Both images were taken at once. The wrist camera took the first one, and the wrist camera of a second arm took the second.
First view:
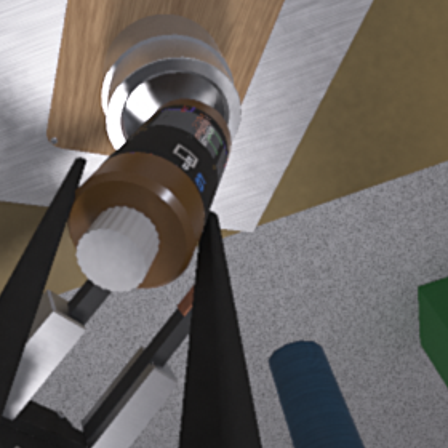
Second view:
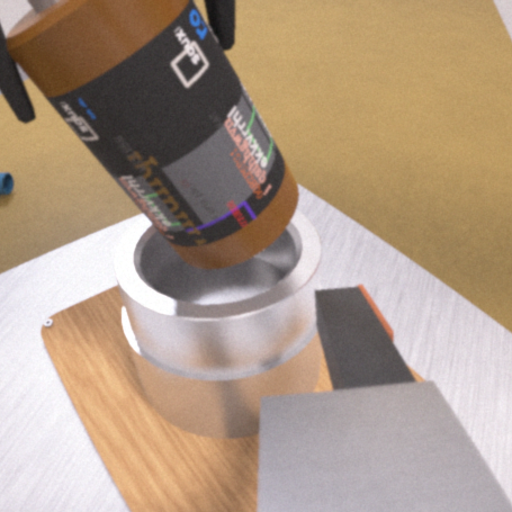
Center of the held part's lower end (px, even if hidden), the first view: (188, 139)
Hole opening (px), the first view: (175, 121)
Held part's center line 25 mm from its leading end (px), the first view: (174, 161)
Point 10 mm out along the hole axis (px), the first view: (177, 132)
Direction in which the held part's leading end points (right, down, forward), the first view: [0.26, -0.35, 0.90]
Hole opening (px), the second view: (216, 245)
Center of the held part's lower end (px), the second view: (237, 217)
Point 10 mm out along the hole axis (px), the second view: (213, 218)
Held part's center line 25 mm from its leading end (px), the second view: (196, 157)
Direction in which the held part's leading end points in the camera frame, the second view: [0.42, 0.54, 0.73]
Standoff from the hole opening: 9.3 mm
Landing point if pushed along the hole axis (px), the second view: (239, 243)
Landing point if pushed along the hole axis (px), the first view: (185, 129)

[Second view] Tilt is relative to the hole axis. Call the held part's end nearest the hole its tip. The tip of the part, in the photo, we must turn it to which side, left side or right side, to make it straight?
left

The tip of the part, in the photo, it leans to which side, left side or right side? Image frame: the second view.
right

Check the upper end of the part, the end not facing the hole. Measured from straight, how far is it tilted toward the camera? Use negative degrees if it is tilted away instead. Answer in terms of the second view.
8°

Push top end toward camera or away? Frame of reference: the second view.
away

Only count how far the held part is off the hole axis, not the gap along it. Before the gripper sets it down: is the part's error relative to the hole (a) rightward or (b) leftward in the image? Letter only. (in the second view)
a

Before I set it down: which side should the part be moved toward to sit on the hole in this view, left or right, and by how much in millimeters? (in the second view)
Left, 7.1 millimeters

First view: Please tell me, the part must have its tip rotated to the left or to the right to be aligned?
To the left.

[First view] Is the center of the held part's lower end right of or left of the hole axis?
Right
